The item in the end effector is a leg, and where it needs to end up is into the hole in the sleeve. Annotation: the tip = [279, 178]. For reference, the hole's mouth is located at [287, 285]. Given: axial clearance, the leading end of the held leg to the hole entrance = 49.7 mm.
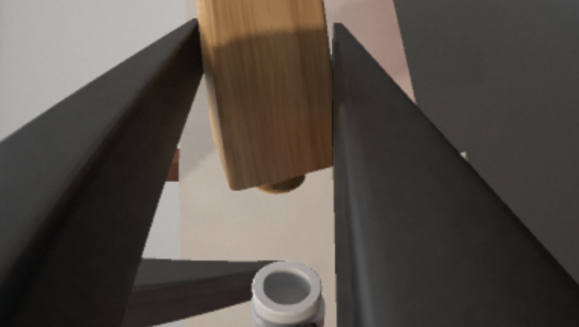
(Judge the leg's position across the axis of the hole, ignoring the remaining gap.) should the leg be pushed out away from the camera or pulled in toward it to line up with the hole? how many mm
pulled in toward the camera, 1.9 mm
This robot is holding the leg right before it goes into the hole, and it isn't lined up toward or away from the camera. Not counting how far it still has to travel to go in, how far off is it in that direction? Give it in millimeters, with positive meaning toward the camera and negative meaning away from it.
-1.9 mm
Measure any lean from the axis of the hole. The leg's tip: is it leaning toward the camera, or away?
toward
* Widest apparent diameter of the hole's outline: 49 px
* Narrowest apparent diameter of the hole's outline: 37 px
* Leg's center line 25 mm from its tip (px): [268, 102]
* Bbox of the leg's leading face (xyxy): [254, 164, 304, 194]
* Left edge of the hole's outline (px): [262, 286]
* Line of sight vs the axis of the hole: 36 degrees
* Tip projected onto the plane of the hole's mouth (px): [283, 281]
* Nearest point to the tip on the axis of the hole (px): [283, 182]
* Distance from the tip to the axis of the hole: 2.3 mm
